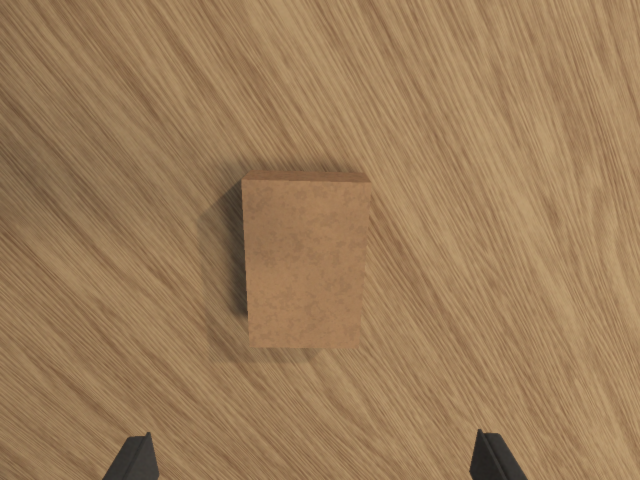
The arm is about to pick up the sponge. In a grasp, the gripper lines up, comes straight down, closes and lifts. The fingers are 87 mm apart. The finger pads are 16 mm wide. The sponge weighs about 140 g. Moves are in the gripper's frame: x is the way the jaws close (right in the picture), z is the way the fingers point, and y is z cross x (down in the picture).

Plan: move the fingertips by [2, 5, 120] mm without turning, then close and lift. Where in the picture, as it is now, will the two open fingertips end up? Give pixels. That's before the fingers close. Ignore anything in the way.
[244, 276] and [392, 275]

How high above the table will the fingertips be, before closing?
13 mm

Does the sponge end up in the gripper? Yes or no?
Yes

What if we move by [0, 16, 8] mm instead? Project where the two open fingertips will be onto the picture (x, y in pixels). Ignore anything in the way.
[174, 467] and [454, 464]

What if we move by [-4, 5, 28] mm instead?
[178, 390] and [426, 388]

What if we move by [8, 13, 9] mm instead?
[200, 458] and [481, 455]

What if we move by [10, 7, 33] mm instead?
[222, 384] and [459, 382]

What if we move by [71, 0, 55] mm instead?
[380, 333] and [587, 332]

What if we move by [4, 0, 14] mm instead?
[187, 413] and [468, 410]
